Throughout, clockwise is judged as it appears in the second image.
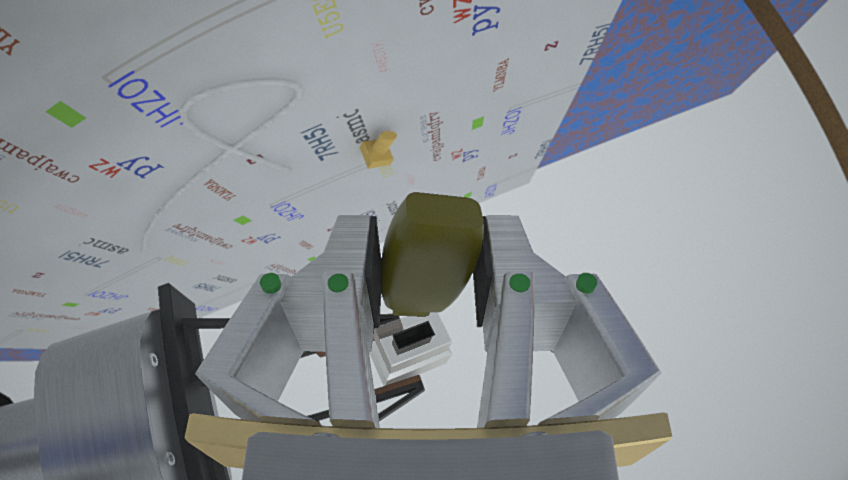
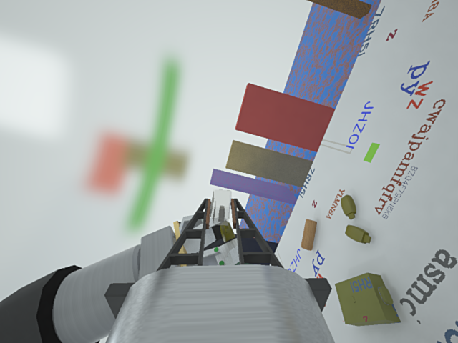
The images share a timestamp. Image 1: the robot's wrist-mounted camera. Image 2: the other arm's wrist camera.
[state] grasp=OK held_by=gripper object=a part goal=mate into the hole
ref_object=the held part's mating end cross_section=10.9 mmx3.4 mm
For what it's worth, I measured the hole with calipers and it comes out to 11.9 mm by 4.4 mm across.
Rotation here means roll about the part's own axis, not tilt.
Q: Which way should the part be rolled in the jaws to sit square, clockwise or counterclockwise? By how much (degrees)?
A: Counterclockwise, 4 deg
